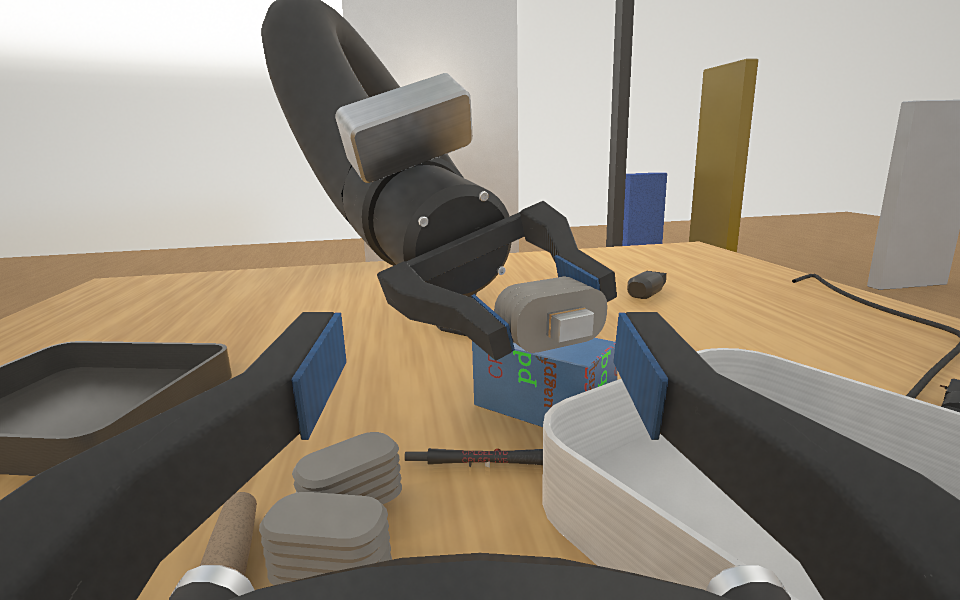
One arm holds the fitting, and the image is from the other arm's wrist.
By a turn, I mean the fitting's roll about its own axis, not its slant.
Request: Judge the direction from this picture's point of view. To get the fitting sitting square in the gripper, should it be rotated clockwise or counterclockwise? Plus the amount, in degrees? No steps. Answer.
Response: 17 degrees counterclockwise
